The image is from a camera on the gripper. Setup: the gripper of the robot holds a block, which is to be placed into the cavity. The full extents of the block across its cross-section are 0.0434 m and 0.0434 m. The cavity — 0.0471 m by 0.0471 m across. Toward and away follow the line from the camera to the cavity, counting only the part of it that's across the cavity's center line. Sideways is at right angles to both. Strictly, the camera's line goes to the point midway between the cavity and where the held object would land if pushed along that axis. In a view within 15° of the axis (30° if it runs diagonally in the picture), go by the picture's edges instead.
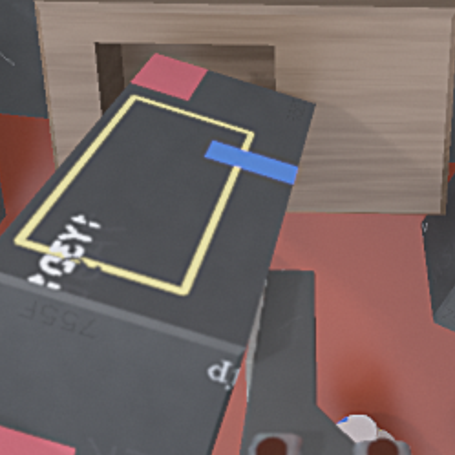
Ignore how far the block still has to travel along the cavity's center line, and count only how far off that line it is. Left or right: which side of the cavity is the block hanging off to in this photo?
right

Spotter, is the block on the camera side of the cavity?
No

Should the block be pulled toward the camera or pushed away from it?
pulled

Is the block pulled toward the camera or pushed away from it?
pushed

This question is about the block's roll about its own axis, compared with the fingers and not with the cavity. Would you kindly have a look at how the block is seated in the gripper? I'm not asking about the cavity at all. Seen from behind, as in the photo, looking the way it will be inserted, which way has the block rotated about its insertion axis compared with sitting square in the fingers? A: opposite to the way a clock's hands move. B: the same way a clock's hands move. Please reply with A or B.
B

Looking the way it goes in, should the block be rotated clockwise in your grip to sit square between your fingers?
No

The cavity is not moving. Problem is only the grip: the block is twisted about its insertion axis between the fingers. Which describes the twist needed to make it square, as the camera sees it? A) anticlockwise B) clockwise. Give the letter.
A

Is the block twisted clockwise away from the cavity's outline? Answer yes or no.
Yes

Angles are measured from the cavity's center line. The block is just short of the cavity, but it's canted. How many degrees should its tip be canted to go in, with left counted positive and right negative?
+4°
